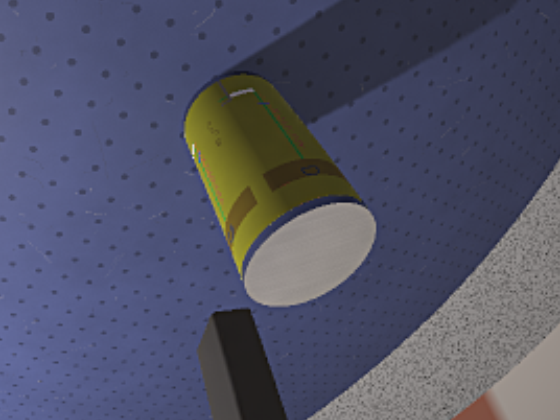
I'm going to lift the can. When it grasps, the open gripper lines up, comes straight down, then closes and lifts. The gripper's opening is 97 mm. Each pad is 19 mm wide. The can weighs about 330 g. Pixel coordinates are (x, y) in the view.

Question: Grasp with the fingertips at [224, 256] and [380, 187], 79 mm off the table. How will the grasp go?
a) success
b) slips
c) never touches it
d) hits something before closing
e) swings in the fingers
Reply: b
